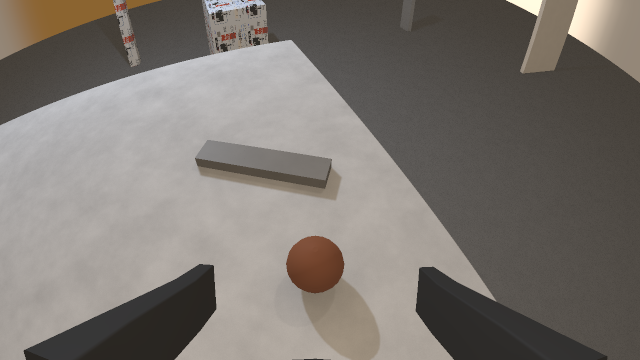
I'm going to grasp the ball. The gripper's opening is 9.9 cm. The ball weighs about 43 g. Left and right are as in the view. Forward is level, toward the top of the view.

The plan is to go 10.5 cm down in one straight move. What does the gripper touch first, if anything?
Nothing
